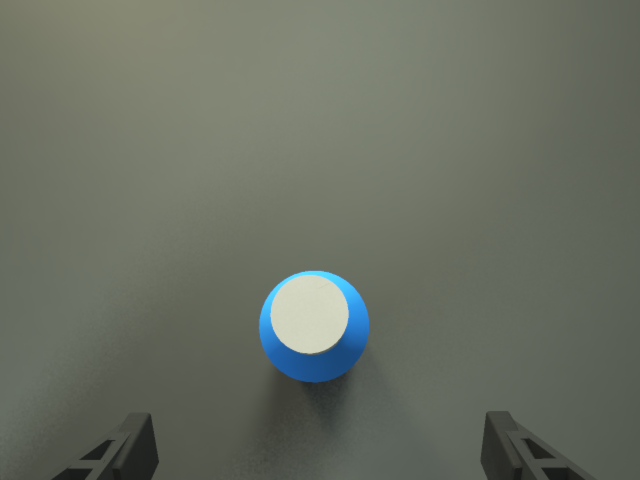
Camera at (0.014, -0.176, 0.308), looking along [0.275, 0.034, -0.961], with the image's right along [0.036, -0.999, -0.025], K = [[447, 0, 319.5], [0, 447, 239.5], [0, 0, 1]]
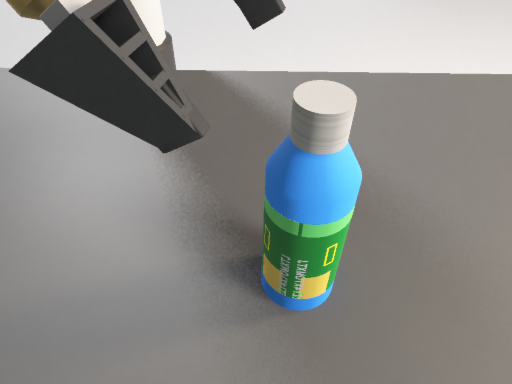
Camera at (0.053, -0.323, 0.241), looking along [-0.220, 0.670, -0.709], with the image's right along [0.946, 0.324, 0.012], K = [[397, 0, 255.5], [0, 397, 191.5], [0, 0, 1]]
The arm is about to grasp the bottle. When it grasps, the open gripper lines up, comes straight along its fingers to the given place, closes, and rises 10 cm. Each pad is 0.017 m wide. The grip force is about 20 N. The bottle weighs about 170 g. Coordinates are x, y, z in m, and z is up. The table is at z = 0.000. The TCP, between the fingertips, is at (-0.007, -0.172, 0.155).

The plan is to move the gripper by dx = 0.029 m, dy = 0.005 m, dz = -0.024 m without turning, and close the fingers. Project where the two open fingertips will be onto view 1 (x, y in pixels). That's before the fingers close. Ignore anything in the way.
(175, 346) and (443, 344)

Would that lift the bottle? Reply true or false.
true
